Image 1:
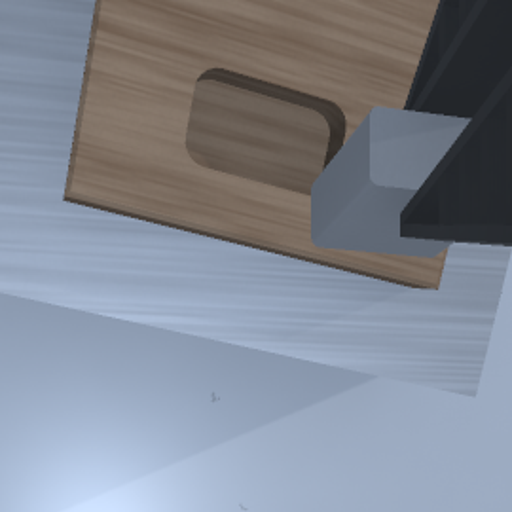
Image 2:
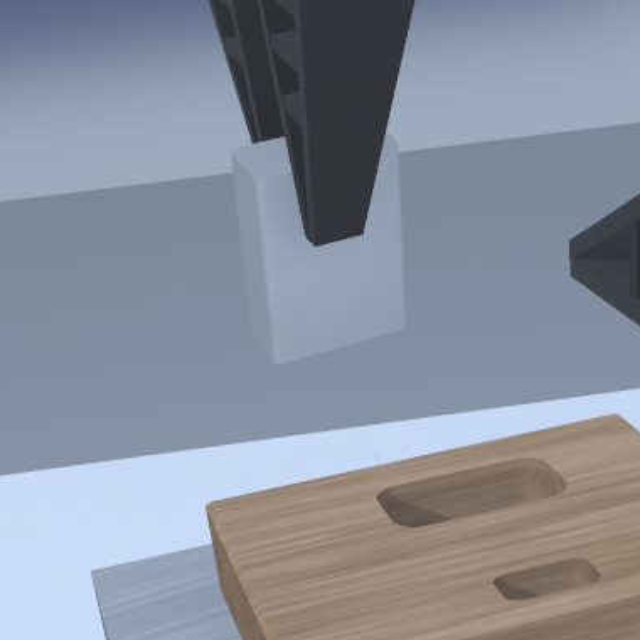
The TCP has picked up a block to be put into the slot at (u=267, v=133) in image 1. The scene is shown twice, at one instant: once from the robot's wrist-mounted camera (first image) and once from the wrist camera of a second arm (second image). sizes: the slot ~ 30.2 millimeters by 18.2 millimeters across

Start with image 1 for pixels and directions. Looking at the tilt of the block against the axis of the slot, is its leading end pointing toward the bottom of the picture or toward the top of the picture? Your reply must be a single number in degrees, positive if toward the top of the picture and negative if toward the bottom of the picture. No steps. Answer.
-15
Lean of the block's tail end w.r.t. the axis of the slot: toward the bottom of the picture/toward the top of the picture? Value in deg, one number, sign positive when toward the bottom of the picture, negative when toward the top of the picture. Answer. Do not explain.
-15
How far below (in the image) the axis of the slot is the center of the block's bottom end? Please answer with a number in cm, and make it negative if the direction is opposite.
+1.68
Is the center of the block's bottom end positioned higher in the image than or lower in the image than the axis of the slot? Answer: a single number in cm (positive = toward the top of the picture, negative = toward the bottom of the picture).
-1.68
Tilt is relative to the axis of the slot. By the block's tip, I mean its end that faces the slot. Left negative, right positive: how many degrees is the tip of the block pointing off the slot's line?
-3°
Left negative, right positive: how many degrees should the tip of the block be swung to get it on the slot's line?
3°
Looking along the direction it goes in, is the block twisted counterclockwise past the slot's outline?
Yes.
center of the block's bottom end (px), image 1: (375, 220)
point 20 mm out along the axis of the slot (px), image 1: (288, 121)
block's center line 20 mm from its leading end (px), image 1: (415, 182)
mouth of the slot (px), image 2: (471, 491)
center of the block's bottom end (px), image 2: (329, 329)
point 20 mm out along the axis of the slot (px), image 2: (458, 378)
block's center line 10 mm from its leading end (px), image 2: (325, 276)
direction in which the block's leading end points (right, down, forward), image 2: [0.00, 0.78, 0.62]
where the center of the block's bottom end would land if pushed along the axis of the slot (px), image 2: (352, 485)
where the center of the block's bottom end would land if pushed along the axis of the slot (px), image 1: (337, 225)
